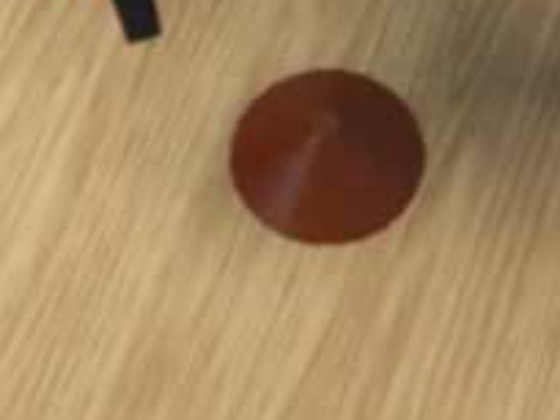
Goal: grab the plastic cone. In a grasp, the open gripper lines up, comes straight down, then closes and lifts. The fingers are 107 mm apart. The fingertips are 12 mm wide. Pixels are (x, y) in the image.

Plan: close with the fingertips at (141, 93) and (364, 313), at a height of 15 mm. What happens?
The fingers miss it, and close on air.
